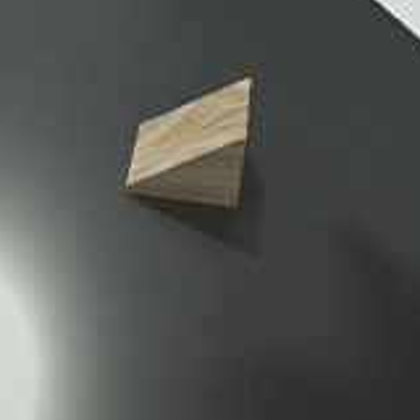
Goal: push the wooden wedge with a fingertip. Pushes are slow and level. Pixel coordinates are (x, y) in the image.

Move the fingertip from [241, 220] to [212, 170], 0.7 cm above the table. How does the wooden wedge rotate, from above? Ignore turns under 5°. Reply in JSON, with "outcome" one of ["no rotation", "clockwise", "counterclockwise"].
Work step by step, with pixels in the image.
In the image, it goes mostly up.
The center of mass is at [202, 146]. Projected to the push's height, it's at [201, 153].
The push's line passes through the center of mass.
Pushing up, through the center of mass, slides it with almost no turn.
Answer: {"outcome": "no rotation"}
